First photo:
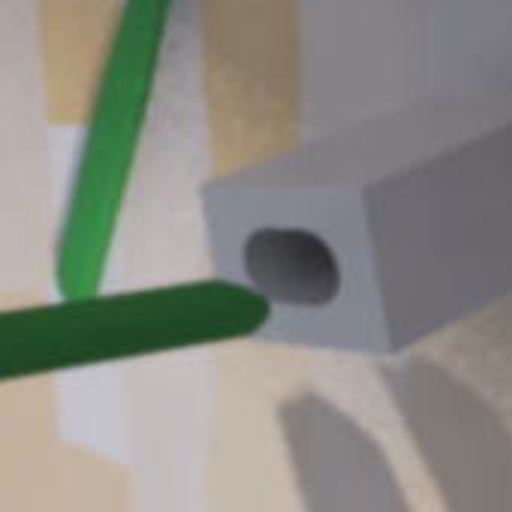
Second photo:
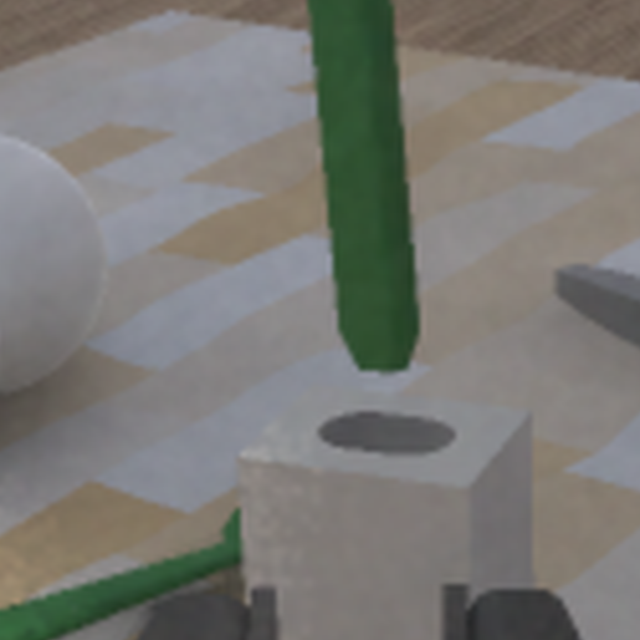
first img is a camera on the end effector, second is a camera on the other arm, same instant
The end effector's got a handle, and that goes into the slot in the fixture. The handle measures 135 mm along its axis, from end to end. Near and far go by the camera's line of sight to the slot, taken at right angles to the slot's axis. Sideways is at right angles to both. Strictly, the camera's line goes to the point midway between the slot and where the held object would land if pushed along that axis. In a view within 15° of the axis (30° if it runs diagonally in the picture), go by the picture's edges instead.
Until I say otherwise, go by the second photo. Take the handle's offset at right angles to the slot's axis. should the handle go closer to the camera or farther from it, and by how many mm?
farther from the camera, 2.2 mm

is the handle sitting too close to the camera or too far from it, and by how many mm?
too close to the camera, 2.2 mm

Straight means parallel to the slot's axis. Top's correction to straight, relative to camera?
11° toward the camera.

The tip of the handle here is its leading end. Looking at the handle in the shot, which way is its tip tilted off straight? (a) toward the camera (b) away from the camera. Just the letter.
a

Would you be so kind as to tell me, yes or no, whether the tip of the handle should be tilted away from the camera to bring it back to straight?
Yes

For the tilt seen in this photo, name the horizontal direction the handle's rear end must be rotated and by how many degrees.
Right, 3°

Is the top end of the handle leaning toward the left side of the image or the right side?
Left side

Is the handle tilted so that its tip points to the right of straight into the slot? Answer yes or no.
yes
